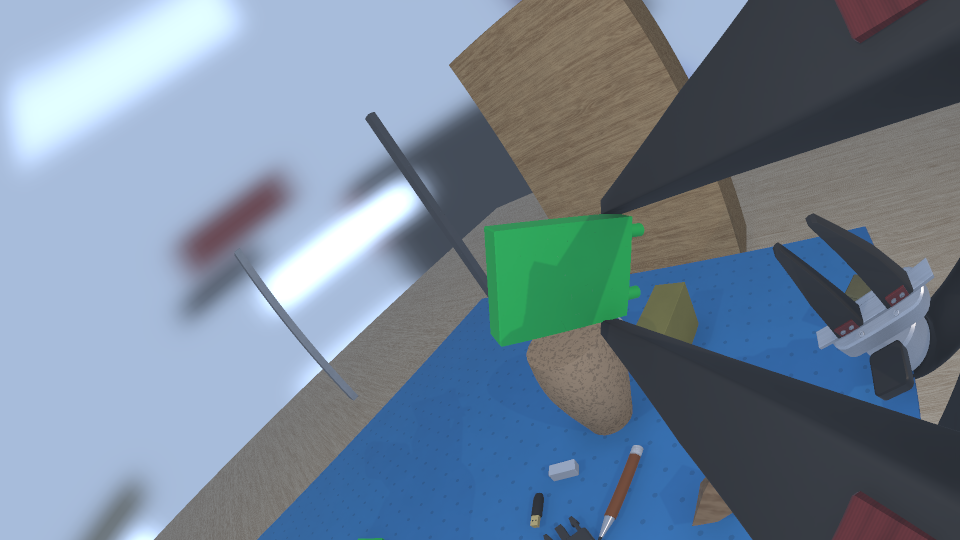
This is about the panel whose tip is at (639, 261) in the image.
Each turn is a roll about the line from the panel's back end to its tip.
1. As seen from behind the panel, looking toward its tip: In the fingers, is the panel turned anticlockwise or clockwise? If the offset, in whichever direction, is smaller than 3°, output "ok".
clockwise
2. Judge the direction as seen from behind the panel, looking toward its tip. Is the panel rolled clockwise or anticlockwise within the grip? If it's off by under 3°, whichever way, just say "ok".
clockwise
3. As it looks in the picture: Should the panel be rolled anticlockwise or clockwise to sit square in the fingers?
anticlockwise
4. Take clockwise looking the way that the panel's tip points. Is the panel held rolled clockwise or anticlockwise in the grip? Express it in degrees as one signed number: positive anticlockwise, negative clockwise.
-14.5
